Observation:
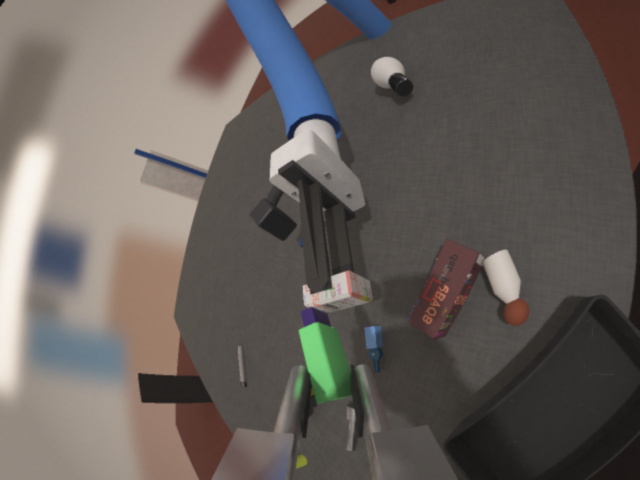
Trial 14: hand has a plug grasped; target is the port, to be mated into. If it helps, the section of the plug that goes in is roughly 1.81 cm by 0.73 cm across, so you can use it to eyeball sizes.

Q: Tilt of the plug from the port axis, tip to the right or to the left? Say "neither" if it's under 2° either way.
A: Left
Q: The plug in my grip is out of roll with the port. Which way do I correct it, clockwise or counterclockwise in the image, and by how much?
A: Counterclockwise, by 7°.
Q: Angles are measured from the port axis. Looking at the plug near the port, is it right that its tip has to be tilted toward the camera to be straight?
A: Yes
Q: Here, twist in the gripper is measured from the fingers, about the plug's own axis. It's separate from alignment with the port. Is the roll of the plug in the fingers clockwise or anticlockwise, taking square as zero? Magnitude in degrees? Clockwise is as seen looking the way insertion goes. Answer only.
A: Anticlockwise, 29°
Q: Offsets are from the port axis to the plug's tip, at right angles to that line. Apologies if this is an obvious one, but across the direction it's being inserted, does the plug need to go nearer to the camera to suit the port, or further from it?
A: further
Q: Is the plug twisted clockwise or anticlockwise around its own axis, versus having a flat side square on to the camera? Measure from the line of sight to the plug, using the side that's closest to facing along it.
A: Anticlockwise
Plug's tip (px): (314, 312)
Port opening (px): (334, 305)
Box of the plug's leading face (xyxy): [300, 306, 327, 318]
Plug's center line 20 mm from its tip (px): (323, 345)
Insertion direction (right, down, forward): [-0.10, -0.88, 0.47]
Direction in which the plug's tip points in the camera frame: [-0.25, -0.77, 0.59]
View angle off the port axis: 77°
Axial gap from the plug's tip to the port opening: 10.1 mm
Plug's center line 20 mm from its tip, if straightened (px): (317, 347)
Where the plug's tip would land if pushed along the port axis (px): (312, 295)
